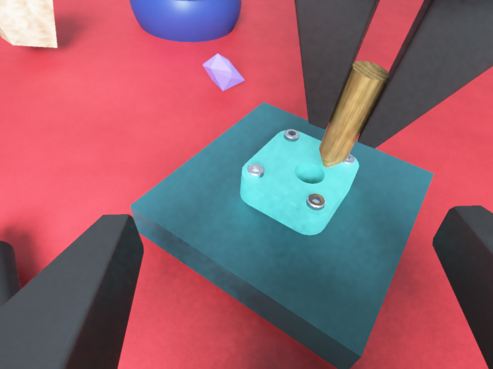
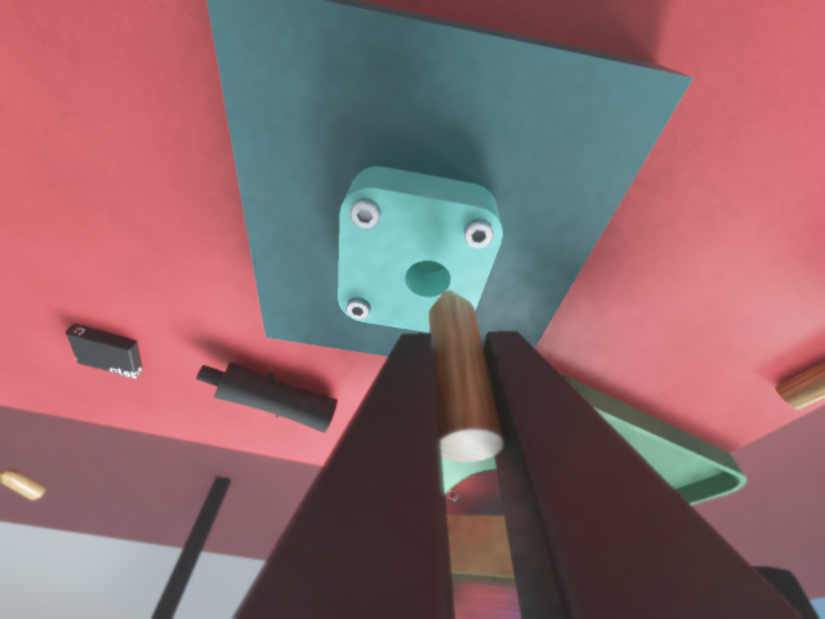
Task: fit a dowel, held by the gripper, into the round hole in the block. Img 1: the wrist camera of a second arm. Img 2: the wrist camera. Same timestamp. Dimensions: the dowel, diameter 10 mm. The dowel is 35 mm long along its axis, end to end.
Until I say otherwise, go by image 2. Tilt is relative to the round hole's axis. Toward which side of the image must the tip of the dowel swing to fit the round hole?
Right
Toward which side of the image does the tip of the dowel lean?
Left
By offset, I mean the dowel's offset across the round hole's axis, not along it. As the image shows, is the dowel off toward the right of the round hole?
Yes
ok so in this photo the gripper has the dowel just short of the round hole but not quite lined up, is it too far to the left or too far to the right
too far to the right
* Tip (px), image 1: (327, 164)
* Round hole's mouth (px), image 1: (309, 173)
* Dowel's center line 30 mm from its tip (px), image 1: (362, 88)
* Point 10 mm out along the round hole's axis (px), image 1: (315, 151)
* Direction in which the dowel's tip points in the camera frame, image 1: [-0.15, 0.66, 0.74]
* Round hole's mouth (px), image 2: (427, 279)
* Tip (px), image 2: (449, 296)
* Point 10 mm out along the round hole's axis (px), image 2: (426, 307)
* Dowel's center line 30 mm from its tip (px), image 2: (465, 414)
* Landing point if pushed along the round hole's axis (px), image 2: (449, 279)
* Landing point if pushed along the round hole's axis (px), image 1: (323, 177)
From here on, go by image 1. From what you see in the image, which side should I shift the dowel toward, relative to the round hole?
The left
